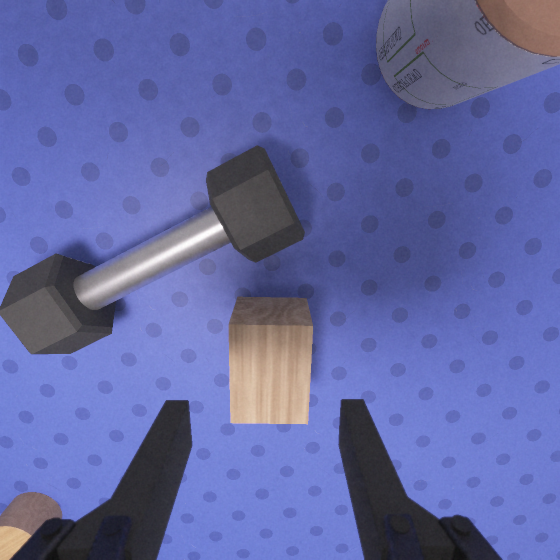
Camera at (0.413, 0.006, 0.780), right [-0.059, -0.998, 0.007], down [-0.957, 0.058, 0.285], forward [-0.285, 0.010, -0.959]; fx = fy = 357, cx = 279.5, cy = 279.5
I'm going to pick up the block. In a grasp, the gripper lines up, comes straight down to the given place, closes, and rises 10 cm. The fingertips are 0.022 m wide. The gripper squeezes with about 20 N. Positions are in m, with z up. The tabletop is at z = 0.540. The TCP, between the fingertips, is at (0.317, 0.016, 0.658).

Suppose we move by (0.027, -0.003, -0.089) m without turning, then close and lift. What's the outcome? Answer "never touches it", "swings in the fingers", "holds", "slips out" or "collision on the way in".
never touches it
